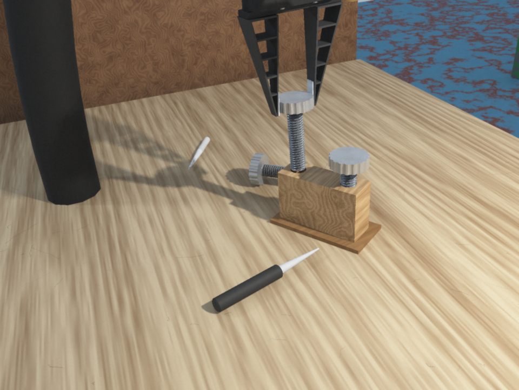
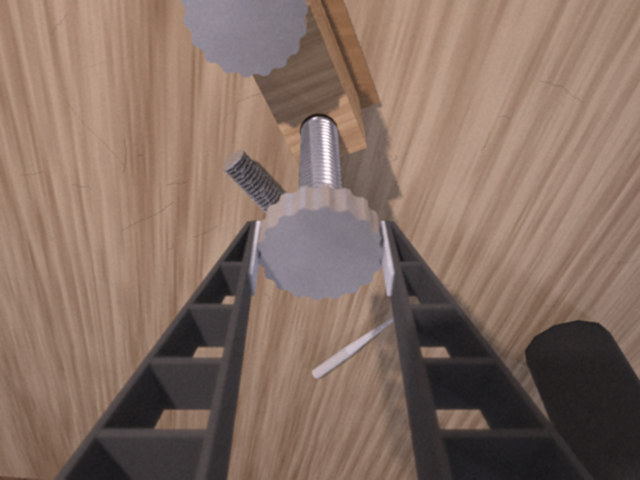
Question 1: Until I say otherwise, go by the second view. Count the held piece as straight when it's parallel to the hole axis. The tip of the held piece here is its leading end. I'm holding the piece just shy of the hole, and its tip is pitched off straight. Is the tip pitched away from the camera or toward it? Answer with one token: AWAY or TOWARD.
TOWARD
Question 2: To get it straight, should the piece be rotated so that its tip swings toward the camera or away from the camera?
Away from the camera
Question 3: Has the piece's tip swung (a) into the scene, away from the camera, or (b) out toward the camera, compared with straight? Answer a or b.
b
